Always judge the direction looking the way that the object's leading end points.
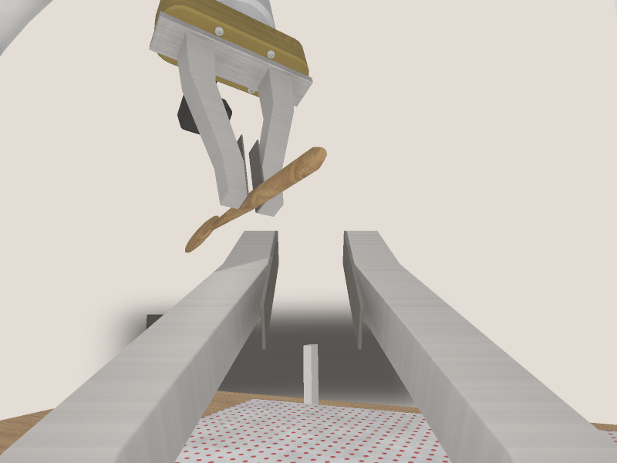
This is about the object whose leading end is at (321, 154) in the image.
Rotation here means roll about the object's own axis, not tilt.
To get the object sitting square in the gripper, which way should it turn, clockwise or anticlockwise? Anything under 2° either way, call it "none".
clockwise

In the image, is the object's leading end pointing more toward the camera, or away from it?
toward

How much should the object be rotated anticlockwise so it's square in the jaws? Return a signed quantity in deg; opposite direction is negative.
-29
